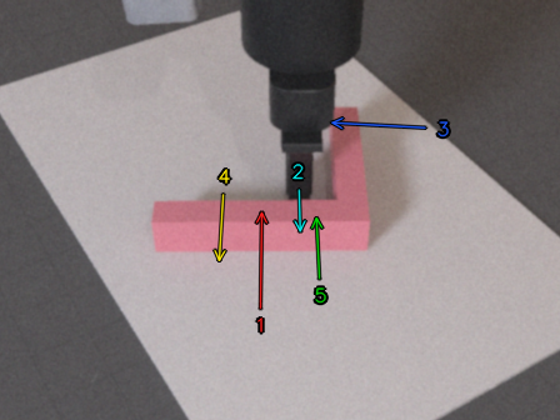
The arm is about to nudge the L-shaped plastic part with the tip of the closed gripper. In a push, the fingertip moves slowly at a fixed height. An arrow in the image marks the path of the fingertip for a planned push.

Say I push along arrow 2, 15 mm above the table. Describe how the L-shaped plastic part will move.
It slides along with almost no turn.

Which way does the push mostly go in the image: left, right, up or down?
down

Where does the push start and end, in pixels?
From (299, 189) to (300, 230)
